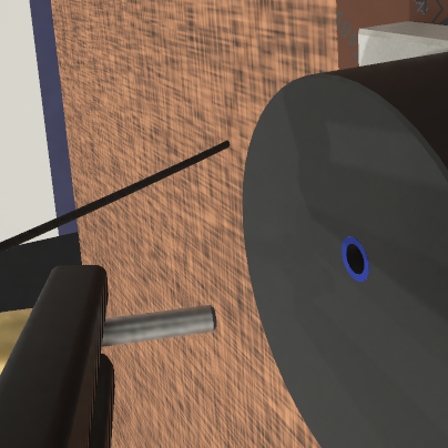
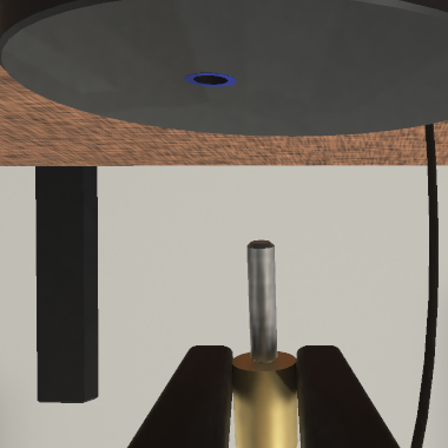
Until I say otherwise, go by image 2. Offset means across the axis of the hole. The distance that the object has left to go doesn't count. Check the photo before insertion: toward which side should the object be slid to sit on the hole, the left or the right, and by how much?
The left, 6.9 mm
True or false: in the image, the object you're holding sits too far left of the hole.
False
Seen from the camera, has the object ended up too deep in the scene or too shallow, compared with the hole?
Too deep
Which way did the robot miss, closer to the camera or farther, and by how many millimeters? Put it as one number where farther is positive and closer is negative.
+4.0 mm
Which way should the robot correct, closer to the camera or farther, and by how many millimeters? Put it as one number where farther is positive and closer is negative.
-4.0 mm
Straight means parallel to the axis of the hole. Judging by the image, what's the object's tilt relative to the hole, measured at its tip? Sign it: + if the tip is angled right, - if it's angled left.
-2°
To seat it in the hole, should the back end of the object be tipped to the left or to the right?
left
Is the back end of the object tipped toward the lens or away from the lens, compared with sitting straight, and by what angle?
Away from the lens, 15°
